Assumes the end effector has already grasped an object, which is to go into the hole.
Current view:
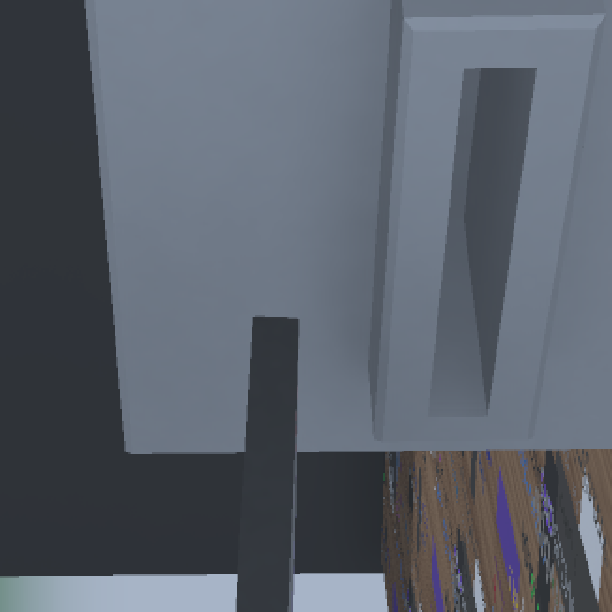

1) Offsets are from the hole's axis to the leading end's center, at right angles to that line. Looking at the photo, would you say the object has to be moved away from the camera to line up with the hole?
No

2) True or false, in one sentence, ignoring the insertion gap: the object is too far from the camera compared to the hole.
True, it is too far from the camera.

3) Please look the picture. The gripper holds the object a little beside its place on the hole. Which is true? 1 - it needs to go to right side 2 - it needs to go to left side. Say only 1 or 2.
1

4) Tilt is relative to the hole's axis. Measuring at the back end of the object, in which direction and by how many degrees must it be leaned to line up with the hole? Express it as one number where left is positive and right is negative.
-4°

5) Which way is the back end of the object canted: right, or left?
It's canted left.

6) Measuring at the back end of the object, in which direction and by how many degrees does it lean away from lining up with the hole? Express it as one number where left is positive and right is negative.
+4°
